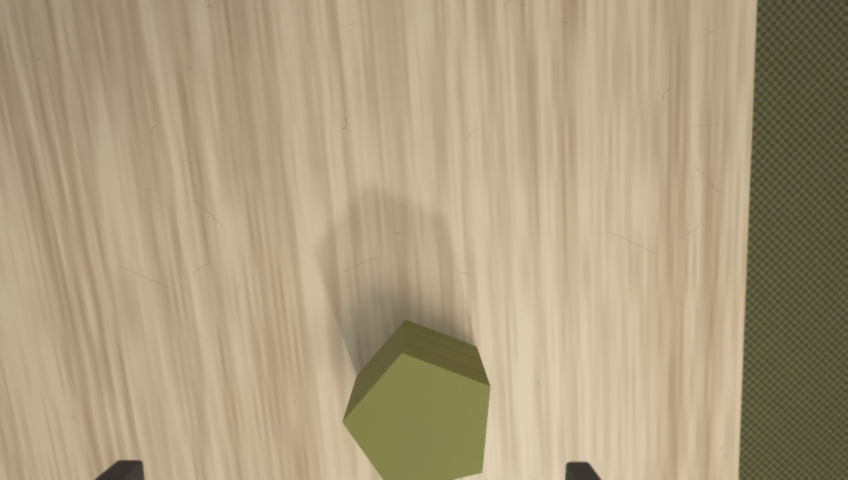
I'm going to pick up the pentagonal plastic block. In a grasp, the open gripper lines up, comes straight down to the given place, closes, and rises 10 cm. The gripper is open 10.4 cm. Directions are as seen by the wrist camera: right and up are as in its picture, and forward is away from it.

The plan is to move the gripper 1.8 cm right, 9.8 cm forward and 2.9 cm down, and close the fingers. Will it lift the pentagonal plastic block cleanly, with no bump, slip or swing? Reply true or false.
true

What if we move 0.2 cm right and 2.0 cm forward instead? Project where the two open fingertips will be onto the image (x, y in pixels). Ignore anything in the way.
(195, 439) and (548, 440)

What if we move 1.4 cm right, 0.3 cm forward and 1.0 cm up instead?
(205, 432) and (614, 434)
